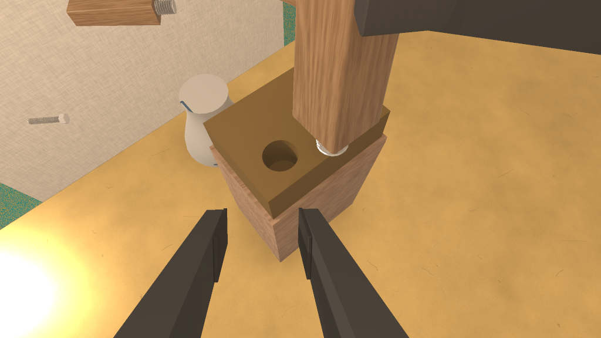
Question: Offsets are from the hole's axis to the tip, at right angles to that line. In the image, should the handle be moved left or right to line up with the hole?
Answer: Left

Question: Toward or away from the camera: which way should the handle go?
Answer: Toward the camera
